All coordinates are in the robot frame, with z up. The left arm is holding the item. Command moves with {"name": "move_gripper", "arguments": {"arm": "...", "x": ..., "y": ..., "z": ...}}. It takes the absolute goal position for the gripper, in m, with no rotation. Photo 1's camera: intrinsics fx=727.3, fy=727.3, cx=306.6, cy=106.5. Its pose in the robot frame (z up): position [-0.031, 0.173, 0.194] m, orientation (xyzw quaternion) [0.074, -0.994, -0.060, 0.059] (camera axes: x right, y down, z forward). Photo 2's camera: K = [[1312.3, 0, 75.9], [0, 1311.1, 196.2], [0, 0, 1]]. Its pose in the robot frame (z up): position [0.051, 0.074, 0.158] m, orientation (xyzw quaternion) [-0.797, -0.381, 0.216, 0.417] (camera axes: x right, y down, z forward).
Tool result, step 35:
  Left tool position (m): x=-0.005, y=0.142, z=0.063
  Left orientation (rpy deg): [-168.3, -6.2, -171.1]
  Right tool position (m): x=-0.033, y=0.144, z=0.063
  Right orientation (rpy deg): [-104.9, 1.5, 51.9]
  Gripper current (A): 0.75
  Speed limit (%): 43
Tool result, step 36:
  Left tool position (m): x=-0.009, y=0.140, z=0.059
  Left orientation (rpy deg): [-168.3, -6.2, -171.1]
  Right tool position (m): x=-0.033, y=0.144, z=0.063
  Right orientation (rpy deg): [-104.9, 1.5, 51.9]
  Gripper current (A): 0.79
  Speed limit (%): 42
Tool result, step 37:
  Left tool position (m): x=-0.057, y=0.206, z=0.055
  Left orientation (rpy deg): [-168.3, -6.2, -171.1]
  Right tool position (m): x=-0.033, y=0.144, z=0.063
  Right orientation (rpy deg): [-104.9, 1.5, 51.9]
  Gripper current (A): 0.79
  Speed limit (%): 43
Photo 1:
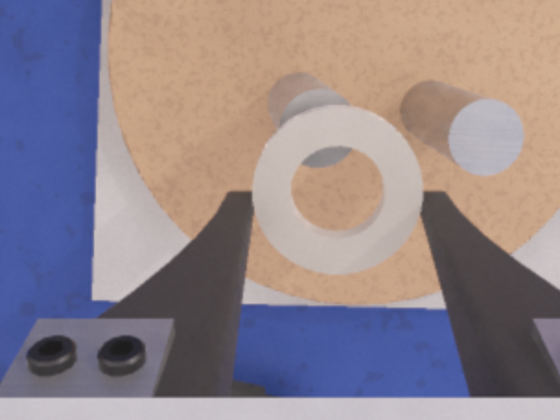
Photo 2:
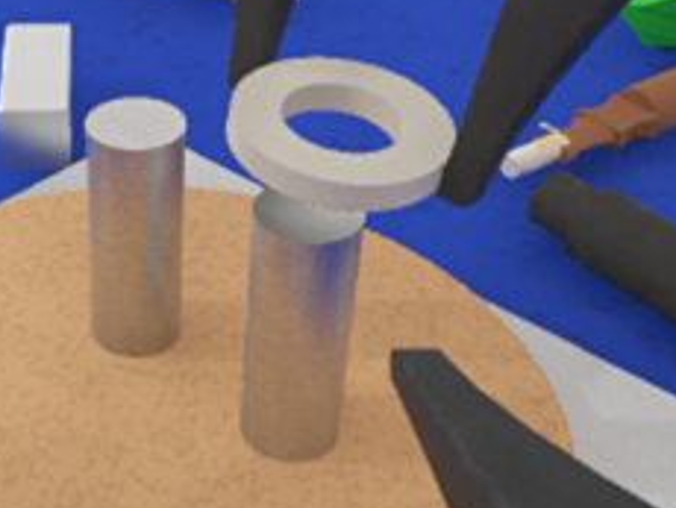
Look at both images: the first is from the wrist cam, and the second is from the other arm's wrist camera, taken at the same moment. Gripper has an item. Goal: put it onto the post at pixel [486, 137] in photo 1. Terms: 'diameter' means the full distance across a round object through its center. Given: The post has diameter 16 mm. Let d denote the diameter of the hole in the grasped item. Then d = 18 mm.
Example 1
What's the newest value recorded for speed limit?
43%
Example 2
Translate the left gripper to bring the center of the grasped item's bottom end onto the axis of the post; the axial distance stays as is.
{"name": "move_gripper", "arguments": {"arm": "left", "x": -0.087, "y": 0.193, "z": 0.055}}
